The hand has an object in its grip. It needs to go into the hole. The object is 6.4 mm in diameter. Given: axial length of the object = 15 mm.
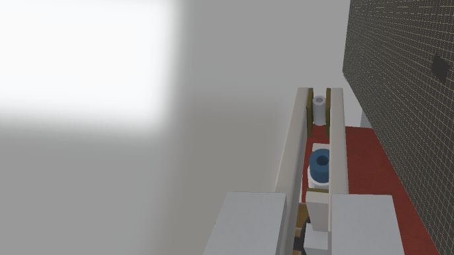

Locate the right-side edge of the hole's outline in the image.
(328, 159)
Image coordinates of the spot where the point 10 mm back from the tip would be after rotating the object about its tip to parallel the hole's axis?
(319, 106)
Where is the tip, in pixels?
(320, 120)
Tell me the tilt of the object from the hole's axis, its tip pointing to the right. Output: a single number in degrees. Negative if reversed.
0
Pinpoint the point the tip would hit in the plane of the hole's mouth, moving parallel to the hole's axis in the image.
(321, 171)
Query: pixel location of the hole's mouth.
(322, 159)
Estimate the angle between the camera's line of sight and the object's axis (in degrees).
41
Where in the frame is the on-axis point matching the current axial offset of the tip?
(321, 109)
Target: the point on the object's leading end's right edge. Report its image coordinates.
(326, 120)
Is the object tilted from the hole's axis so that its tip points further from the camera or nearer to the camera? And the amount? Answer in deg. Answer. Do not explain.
1° further
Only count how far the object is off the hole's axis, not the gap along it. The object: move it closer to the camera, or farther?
Farther
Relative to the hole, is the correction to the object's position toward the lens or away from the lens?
Away from the lens
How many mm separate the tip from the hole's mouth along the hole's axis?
43.0 mm
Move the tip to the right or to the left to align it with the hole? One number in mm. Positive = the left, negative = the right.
-0.8
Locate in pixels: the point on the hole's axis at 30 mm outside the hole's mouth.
(321, 126)
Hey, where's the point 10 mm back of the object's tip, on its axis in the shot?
(319, 106)
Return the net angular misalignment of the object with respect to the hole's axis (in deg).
1
